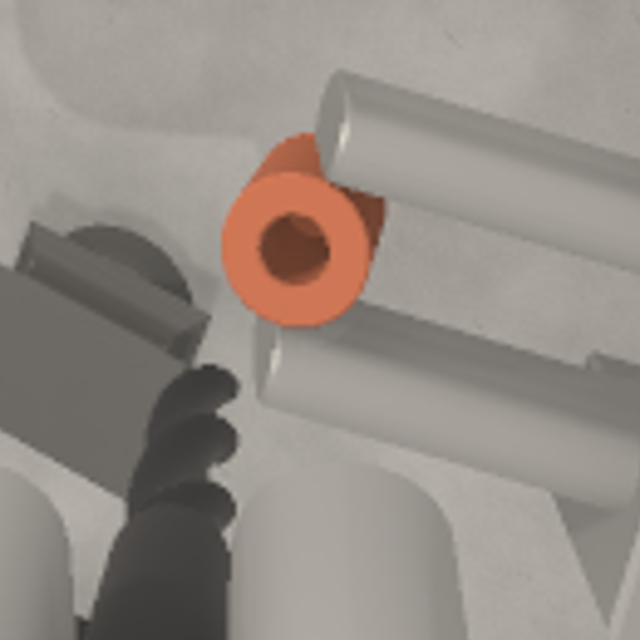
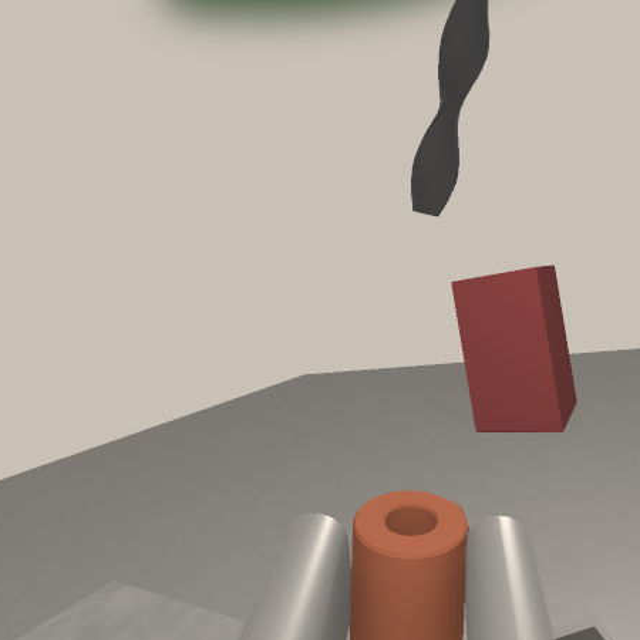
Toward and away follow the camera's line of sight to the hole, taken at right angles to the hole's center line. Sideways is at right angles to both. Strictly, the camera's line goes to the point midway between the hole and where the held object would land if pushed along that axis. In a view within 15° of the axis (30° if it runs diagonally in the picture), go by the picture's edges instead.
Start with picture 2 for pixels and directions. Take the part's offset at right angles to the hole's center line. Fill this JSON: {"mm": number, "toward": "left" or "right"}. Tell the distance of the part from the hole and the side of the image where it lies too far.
{"mm": 1, "toward": "right"}
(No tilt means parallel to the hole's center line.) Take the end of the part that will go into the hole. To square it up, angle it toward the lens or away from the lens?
Toward the lens
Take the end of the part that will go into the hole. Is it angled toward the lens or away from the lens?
Away from the lens
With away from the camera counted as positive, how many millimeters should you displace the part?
-2 mm
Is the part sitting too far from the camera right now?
Yes
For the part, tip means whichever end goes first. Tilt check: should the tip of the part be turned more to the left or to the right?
right
